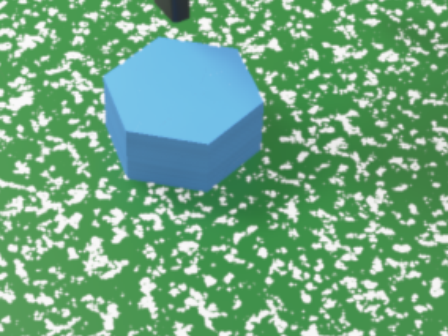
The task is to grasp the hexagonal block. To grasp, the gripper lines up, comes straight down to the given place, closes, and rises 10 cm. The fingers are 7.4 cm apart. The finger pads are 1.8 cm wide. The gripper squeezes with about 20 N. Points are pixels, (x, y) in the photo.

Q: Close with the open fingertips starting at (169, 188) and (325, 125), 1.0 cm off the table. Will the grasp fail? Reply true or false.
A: true
